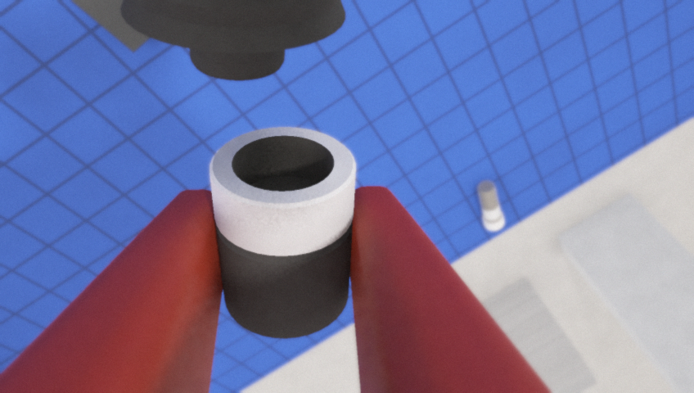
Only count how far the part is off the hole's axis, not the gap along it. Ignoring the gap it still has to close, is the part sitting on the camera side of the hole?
No
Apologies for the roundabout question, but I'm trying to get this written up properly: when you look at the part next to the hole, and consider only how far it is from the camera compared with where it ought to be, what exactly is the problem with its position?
It's too far from the camera
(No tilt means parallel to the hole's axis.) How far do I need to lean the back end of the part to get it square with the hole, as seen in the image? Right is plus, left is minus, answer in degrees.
-2.3°
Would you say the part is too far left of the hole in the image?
Yes
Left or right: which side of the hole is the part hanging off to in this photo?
left
